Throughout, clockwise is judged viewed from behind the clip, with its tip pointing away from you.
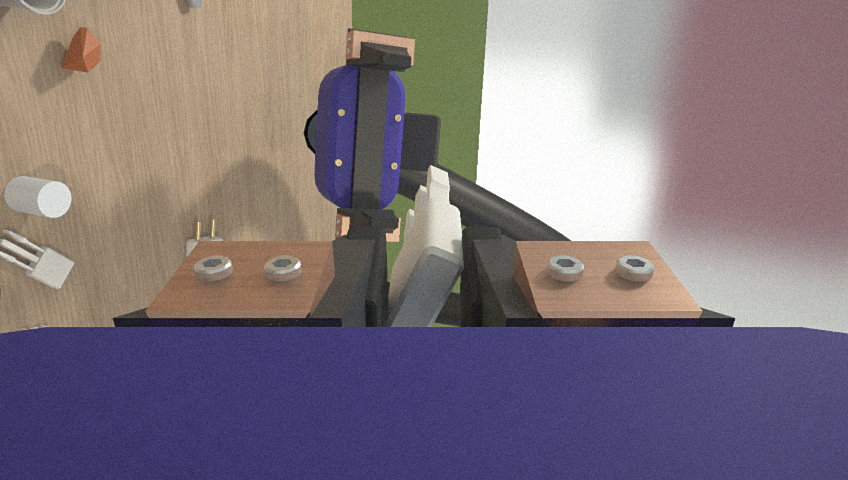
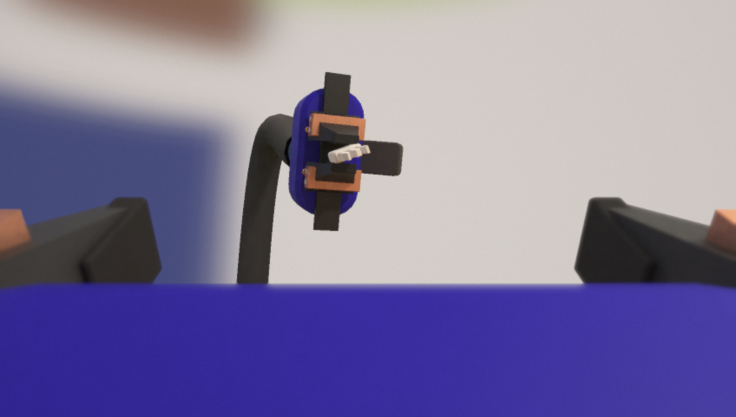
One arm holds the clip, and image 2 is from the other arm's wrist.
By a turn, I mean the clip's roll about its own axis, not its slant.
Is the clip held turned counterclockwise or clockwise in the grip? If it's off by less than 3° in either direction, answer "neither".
clockwise
